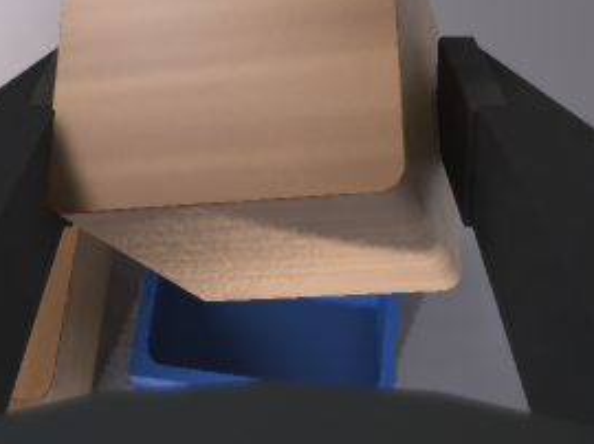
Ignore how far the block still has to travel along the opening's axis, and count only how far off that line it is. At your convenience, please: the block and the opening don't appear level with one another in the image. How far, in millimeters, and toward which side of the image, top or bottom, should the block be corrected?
Toward the bottom, 9 mm
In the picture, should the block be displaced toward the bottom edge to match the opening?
Yes
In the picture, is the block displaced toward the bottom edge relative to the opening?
No
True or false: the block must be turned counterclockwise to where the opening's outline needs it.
False
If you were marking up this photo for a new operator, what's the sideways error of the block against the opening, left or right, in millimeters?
Right, 6 mm
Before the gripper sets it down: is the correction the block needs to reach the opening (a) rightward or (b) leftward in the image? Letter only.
b
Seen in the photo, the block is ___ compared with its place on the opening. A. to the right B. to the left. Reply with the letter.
A
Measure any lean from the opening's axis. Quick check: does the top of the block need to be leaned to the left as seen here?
No.
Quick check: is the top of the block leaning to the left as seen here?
Yes.
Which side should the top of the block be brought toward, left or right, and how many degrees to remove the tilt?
Right, 17°
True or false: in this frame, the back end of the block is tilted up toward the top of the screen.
True
